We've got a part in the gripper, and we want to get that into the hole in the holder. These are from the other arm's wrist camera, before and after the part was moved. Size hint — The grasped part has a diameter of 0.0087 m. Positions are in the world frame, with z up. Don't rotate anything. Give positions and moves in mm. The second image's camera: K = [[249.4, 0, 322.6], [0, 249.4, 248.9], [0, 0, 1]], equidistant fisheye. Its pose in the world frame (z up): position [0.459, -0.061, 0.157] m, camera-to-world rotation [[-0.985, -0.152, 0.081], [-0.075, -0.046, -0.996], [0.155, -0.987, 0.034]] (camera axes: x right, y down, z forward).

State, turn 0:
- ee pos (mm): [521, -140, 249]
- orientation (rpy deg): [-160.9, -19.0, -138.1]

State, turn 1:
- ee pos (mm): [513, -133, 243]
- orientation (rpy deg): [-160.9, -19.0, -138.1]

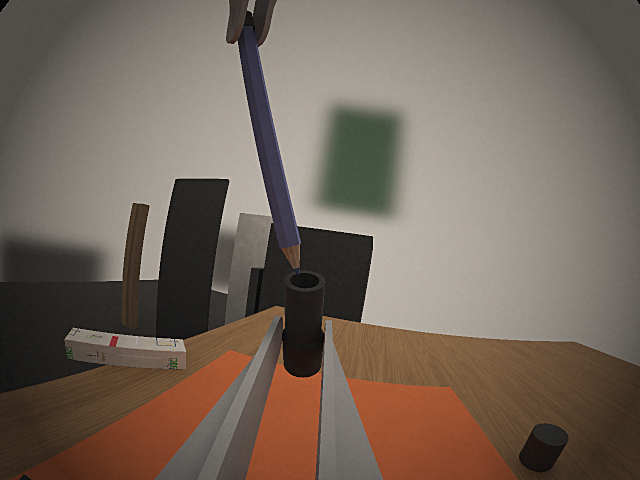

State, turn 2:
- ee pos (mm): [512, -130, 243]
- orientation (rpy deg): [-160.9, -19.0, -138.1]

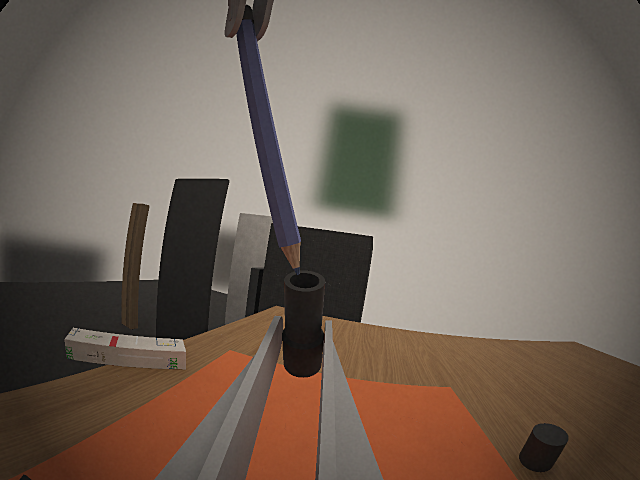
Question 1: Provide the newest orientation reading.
[-160.9, -19.0, -138.1]
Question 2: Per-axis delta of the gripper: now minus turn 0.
[-9, 10, -6]
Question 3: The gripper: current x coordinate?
512 mm
